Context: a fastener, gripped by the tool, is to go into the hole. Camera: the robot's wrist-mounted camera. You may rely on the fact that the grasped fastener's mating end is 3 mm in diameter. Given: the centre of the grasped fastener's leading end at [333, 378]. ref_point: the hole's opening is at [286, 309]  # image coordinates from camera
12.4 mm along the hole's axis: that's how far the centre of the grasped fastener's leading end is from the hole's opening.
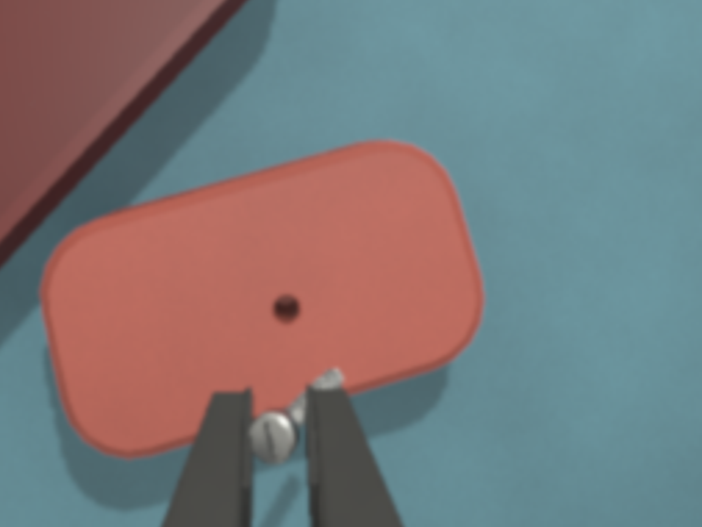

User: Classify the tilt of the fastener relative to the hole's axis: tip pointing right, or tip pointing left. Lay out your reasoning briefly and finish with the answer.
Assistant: Tip at [333, 378]
20 mm back along its center line: [287, 422]
If it were straight, that would be at [344, 422]
The difference has a component of 56.1 px left
At about 8.14 px/mm, that's 56.1 / 8.14 = 6.9 mm
Its back end leans asin(6.9 / 20) = 20° that way, so its tip points right
Answer: right
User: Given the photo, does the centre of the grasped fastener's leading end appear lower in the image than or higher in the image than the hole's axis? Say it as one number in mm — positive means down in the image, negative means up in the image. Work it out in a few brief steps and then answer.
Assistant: Tip at [333, 378], hole at [286, 309]
Gap along the axis ≈ 12.4 mm
Pushed straight in, it lands at [328, 357]
Its miss has a component of 47.5 px down in the image
Scale that way ≈ 6.64 px/mm
Offset = 47.5 / 6.64 = 7.2 mm
Answer: 7.2
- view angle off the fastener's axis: 22°
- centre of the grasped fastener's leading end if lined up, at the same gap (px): [287, 326]
